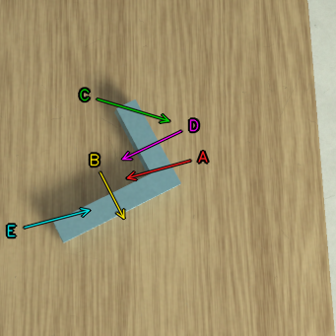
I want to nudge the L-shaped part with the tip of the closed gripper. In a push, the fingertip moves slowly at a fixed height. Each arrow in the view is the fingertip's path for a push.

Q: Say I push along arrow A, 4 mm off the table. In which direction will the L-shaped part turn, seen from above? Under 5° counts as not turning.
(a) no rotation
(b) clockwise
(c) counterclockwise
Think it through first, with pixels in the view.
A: The push goes from (190, 160) to (127, 178).
In the view, it goes mostly left.
The center of mass is at (126, 179).
The push's line passes through the center of mass.
Pushing left, through the center of mass, slides it with almost no turn.
Answer: a
